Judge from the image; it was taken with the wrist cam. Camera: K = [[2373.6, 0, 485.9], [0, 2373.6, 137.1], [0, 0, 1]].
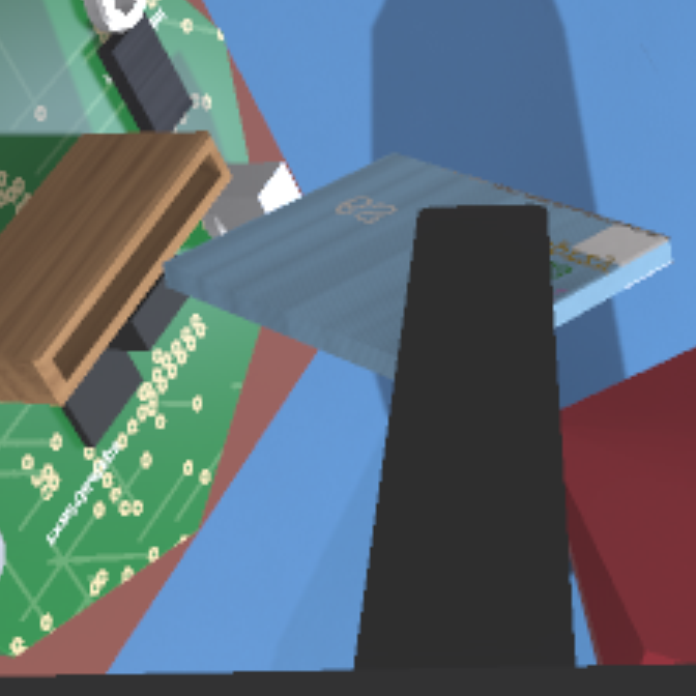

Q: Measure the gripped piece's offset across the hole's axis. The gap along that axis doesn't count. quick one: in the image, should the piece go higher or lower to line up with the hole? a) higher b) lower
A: b
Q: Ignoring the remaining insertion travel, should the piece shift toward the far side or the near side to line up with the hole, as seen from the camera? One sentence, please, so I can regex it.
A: It should shift toward the near side.
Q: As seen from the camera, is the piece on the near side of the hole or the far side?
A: far
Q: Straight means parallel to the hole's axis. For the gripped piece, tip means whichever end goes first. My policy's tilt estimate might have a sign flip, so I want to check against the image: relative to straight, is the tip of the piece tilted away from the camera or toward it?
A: The tip is tilted away from the camera.
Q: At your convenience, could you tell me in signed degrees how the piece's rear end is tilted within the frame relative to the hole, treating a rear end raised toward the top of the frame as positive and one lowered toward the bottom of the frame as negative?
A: -13°
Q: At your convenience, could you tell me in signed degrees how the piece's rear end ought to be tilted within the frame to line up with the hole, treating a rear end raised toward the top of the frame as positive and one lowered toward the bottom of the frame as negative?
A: +13°
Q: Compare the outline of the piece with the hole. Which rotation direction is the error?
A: Clockwise
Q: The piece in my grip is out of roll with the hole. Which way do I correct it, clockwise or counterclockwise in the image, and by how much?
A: Counterclockwise, by 17°.
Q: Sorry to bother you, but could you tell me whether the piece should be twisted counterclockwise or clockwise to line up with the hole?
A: Counterclockwise
